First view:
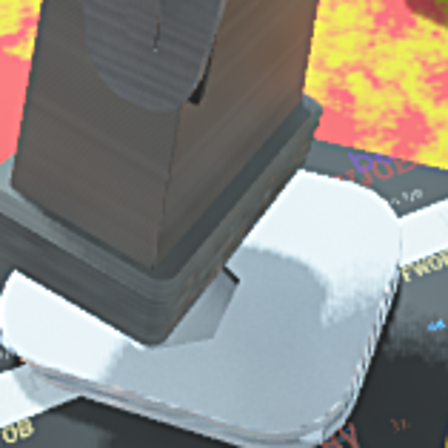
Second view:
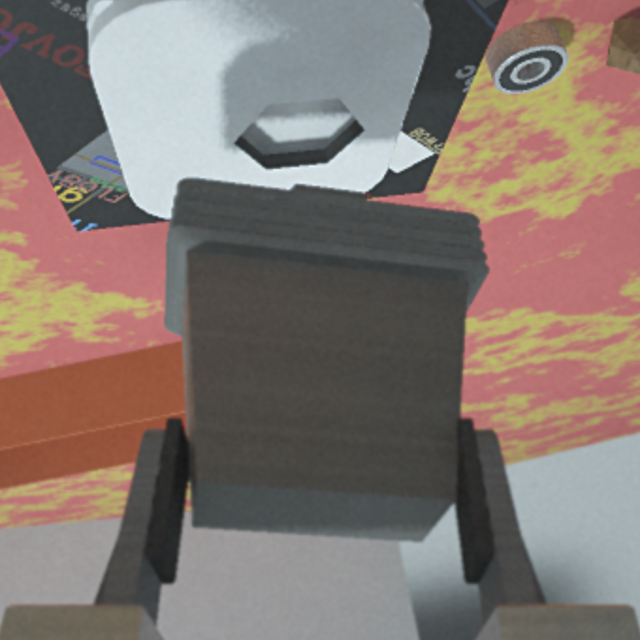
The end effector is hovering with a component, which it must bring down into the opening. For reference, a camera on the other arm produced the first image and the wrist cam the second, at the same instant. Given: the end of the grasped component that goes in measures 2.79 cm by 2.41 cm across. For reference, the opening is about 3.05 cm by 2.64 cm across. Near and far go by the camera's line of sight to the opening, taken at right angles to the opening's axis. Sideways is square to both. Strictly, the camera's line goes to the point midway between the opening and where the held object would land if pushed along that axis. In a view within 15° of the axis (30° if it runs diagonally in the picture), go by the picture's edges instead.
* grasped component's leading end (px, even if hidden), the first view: [158, 222]
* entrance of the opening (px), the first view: [170, 293]
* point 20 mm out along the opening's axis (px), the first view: [147, 235]
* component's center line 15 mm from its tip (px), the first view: [169, 162]
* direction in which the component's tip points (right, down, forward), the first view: [-0.30, 0.50, 0.81]
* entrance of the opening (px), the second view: [300, 136]
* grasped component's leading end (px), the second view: [319, 226]
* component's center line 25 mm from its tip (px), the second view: [319, 324]
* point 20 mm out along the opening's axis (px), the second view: [315, 213]
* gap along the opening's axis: 25.0 mm
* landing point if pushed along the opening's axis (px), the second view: [300, 127]
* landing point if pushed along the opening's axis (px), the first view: [186, 296]
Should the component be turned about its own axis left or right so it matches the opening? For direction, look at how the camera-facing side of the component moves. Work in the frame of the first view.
right
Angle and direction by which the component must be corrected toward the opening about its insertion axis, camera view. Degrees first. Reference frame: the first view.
7° counterclockwise
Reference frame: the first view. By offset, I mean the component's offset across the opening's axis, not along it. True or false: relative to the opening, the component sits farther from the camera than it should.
False
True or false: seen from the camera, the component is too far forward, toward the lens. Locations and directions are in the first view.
True
